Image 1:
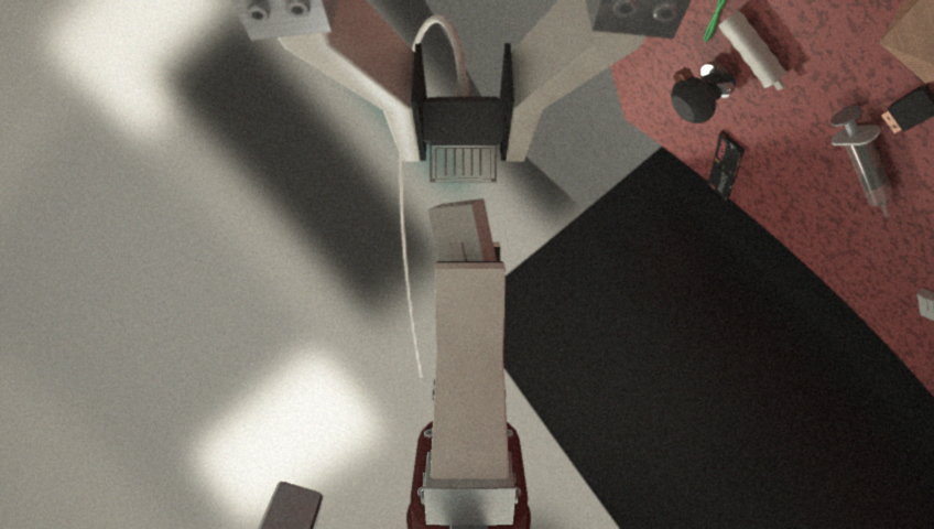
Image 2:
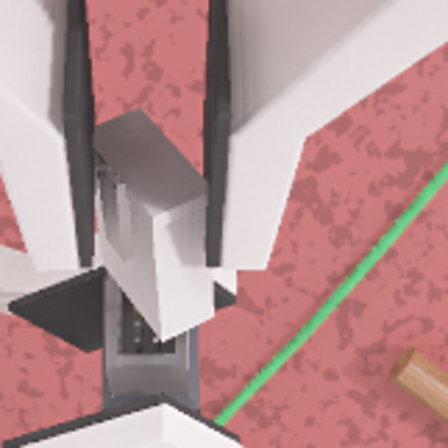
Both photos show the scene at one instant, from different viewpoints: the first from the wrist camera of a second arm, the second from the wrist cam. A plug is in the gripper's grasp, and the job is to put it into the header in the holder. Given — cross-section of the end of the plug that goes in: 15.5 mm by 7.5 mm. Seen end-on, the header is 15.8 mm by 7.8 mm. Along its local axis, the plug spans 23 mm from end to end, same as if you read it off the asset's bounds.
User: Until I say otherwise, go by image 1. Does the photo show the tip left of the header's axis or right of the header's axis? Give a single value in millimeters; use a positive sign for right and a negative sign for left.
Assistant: -2.4
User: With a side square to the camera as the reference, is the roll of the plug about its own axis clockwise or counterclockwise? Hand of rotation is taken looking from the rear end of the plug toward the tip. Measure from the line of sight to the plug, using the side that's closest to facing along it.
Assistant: Counterclockwise
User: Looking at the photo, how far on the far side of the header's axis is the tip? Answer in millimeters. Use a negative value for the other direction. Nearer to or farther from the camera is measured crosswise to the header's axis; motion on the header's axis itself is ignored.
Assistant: 1.9
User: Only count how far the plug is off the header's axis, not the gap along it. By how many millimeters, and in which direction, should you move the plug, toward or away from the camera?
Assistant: 1.9 mm toward the camera
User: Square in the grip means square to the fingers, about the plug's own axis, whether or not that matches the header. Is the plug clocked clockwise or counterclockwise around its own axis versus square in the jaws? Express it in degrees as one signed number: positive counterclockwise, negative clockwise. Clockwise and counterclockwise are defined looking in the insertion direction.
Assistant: 30
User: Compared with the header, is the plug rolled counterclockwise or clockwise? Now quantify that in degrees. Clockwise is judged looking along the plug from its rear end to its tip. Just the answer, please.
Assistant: 30° counterclockwise
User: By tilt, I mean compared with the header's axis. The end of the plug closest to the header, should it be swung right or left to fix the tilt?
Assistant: It should be swung right.
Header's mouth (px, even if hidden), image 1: [463, 180]
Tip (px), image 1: [455, 203]
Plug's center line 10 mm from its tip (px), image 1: [462, 236]
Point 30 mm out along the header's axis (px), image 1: [463, 279]
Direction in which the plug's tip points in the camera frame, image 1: [-0.21, -0.94, -0.26]
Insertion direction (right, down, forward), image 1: [0.00, -0.96, -0.28]
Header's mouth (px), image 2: [145, 301]
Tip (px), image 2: [157, 291]
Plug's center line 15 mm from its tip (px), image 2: [150, 210]
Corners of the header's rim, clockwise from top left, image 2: [117, 252], [174, 250], [175, 353], [116, 355]
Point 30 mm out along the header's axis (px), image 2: [131, 178]
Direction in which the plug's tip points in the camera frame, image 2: [0.06, 0.49, 0.87]
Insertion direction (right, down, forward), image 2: [0.05, 0.30, 0.95]
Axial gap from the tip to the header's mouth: 7.2 mm
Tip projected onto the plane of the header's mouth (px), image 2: [159, 317]
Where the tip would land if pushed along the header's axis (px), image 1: [455, 179]
